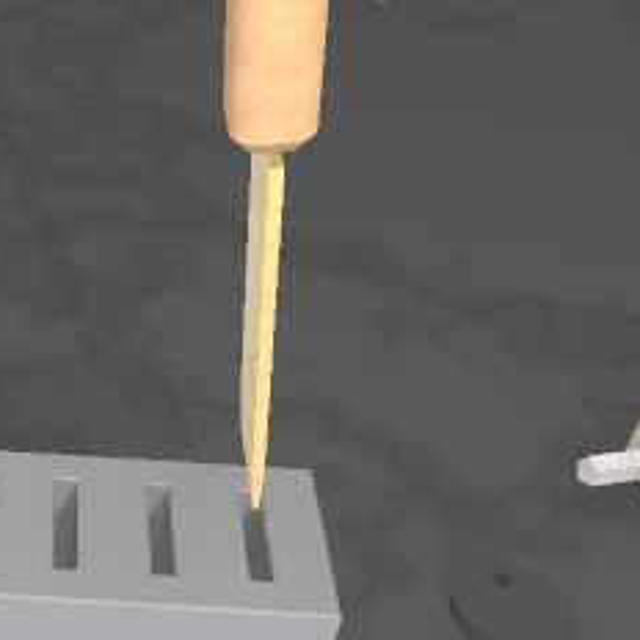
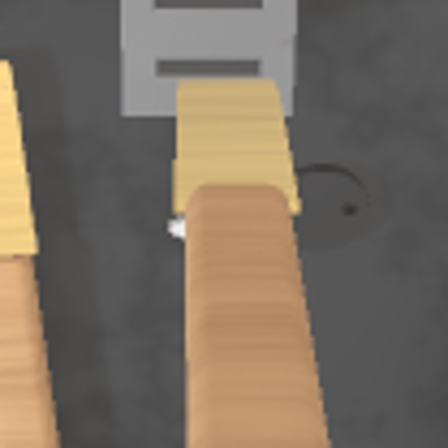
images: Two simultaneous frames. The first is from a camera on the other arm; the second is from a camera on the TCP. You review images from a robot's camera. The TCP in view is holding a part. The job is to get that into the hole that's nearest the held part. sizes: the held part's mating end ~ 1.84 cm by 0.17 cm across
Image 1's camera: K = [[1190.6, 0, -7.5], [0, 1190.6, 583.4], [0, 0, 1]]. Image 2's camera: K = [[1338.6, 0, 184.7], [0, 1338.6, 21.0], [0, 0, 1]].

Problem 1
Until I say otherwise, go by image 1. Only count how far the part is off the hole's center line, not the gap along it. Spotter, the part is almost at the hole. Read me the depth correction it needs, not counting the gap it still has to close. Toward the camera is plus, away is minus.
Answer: +2.3 mm
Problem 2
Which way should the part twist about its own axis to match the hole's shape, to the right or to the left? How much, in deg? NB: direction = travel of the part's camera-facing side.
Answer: 0 deg
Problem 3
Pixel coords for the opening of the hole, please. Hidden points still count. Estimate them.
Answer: x=255, y=533
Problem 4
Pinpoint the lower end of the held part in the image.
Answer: x=249, y=470
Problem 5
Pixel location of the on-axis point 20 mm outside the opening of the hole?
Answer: x=282, y=430
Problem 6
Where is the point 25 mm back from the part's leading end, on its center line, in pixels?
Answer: x=257, y=328
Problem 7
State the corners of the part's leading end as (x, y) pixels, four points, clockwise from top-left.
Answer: x=242, y=434, x=247, y=433, x=258, y=509, x=252, y=509
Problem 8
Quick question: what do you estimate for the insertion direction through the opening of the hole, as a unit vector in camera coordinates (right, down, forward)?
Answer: [-0.03, 0.70, 0.71]
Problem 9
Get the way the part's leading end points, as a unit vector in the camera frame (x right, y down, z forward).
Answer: [0.11, 0.70, 0.71]
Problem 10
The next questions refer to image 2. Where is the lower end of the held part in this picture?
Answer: x=226, y=82
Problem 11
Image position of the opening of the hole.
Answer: x=209, y=68
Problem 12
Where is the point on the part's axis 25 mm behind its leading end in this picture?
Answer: x=231, y=135
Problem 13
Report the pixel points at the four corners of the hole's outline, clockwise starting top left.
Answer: x=156, y=60, x=261, y=60, x=261, y=76, x=156, y=76
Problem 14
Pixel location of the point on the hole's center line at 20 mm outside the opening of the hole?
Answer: x=211, y=122
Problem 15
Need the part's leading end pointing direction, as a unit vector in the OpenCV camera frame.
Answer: [0.00, -0.31, 0.95]
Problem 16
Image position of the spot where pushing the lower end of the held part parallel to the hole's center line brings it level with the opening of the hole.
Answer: x=225, y=57
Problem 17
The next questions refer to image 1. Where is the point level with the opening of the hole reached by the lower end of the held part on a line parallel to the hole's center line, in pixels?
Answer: x=238, y=518
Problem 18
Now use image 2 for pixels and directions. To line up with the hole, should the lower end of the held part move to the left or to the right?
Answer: left
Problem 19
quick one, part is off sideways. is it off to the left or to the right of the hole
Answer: to the right
